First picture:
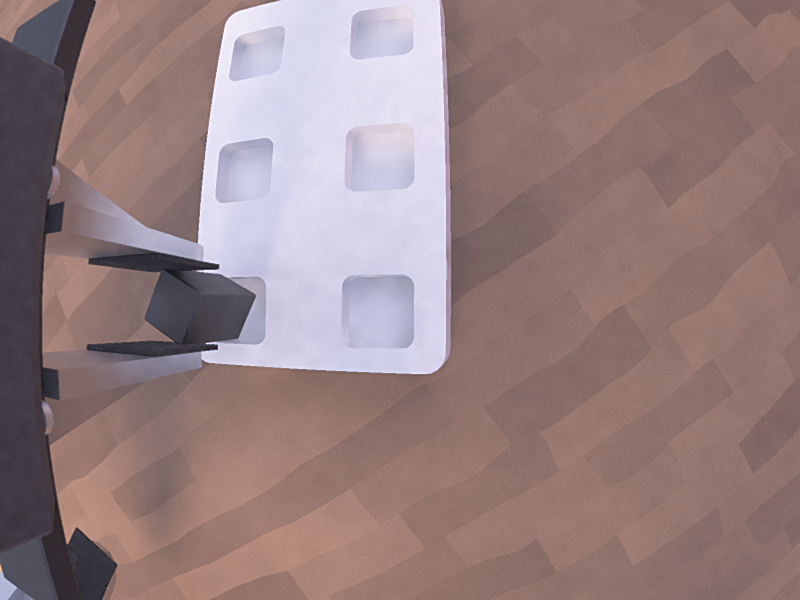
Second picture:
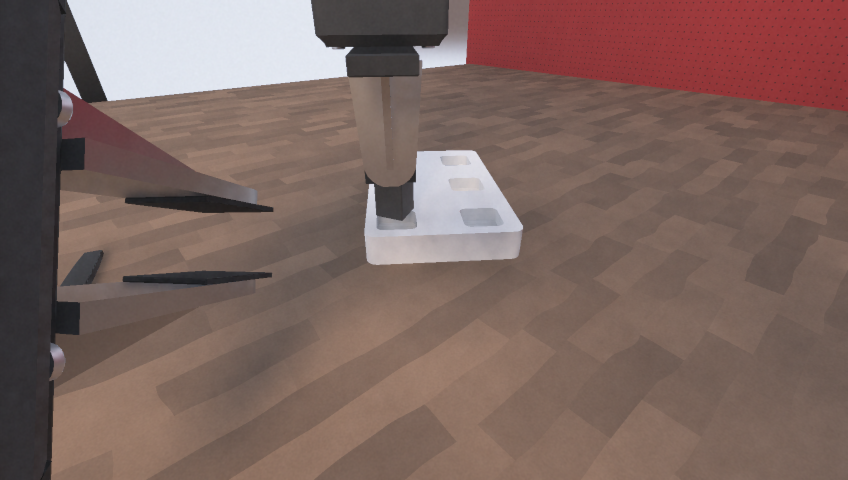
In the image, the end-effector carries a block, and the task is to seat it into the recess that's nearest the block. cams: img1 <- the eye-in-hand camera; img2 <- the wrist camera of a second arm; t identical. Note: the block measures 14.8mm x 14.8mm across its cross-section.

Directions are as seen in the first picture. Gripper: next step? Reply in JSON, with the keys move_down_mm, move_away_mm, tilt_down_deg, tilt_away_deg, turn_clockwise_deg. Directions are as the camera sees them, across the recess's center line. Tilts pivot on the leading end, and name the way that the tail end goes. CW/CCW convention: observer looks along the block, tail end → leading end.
{"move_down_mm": 1.2, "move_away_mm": -0.5, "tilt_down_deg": -1, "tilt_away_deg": 0, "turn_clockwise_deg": -26}

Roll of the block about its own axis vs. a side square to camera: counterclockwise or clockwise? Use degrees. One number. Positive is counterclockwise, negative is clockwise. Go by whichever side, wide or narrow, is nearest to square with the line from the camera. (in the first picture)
-27

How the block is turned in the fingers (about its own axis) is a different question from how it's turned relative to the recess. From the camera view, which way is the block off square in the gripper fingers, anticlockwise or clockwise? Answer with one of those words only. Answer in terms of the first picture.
clockwise

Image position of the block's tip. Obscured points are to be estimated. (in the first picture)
(228, 306)

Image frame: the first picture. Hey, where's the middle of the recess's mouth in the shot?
(236, 310)

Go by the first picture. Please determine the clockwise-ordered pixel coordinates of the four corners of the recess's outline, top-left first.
(210, 277), (266, 276), (265, 345), (209, 342)

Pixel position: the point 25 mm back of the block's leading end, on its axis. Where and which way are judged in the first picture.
(176, 306)

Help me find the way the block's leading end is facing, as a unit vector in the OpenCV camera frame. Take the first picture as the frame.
[0.21, 0.00, 0.98]

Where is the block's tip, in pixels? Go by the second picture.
(395, 212)

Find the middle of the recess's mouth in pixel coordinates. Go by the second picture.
(396, 219)

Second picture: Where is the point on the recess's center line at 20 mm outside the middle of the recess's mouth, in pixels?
(395, 183)

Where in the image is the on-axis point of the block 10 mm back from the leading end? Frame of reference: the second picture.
(394, 194)

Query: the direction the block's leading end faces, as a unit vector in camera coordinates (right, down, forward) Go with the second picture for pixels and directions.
[-0.01, 0.84, 0.54]

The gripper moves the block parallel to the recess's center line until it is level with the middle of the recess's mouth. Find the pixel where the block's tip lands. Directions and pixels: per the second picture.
(395, 218)

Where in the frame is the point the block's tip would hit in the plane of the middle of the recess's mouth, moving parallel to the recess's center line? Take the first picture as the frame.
(235, 306)
